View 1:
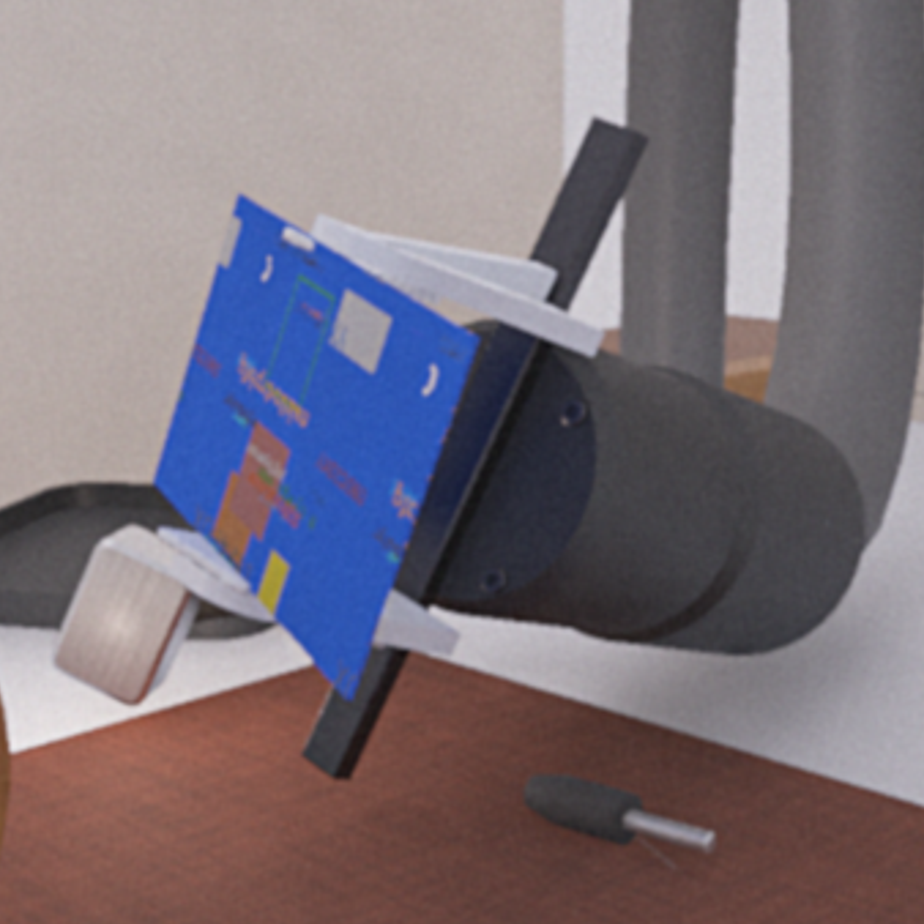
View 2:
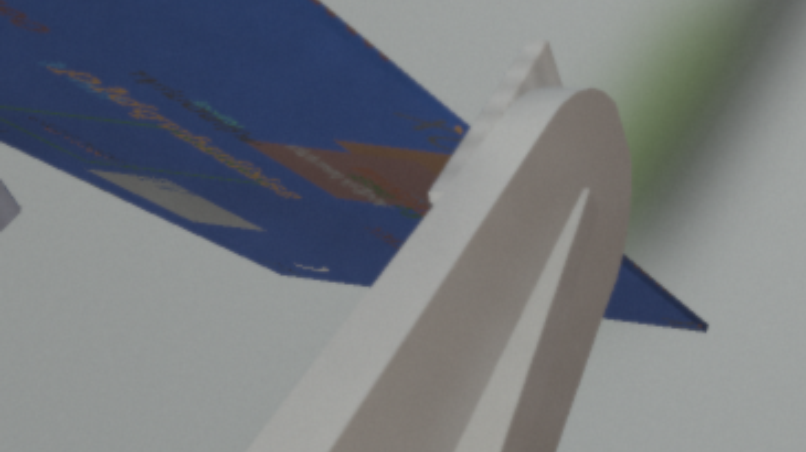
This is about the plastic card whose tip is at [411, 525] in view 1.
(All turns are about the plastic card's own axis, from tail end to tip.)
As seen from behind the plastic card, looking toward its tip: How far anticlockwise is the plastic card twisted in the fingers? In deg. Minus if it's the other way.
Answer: -7
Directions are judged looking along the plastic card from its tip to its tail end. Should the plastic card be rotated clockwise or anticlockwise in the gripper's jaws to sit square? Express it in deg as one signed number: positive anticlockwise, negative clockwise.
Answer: -7
